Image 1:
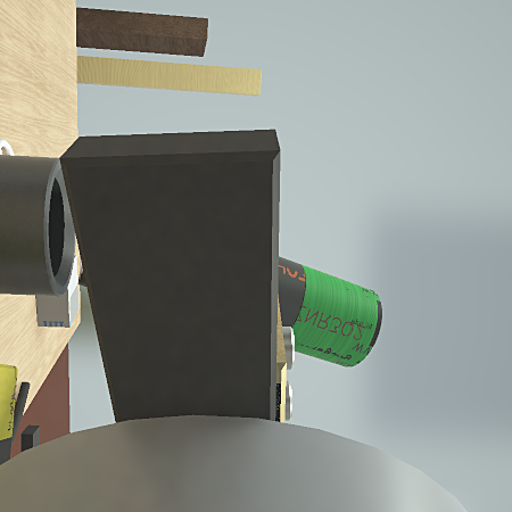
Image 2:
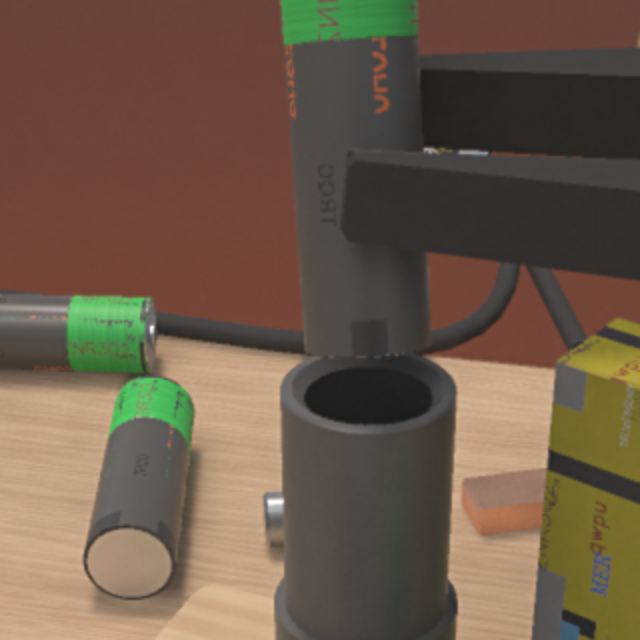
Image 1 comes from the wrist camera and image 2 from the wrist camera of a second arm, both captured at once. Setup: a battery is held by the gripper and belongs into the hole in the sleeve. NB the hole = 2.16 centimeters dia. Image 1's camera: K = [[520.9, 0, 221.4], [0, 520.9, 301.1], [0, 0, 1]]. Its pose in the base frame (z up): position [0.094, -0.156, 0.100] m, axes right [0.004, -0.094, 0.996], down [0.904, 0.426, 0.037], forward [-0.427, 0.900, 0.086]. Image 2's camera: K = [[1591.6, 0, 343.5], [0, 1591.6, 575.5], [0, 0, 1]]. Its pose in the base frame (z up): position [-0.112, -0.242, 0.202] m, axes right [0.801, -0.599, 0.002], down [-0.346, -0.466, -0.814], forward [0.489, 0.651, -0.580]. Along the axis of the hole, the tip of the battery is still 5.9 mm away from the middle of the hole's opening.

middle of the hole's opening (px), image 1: (63, 228)
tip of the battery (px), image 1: (91, 238)
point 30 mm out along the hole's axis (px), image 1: (201, 235)
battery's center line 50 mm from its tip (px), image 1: (289, 305)
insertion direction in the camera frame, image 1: [-1.00, -0.04, -0.09]
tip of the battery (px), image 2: (368, 348)
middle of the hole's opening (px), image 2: (368, 386)
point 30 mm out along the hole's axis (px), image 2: (370, 215)
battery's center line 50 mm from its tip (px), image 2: (350, 29)
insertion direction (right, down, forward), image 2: [0.00, 0.81, 0.58]
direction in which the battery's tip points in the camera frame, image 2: [0.06, 0.96, 0.28]
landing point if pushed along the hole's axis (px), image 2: (368, 380)
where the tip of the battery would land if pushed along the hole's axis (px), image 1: (63, 237)

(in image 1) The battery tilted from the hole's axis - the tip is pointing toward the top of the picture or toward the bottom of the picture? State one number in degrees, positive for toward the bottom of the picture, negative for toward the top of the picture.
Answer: -17

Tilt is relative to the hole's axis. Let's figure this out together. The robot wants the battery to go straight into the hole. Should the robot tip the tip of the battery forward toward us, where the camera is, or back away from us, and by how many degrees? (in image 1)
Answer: Back away from us, 11 degrees.

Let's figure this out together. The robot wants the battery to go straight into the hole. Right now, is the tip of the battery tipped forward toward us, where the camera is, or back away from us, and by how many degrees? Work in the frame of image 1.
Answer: Forward toward us, 11 degrees.

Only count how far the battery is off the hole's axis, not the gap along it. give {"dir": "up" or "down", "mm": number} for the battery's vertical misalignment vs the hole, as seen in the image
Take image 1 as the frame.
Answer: {"dir": "down", "mm": 2}

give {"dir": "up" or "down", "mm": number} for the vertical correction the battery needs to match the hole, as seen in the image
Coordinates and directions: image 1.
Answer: {"dir": "up", "mm": 2}

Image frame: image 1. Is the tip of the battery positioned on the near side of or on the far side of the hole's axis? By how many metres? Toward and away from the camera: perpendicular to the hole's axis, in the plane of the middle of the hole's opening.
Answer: far side, 0.001 m

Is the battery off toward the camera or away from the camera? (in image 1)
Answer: away from the camera

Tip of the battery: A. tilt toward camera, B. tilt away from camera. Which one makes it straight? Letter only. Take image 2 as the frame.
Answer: B
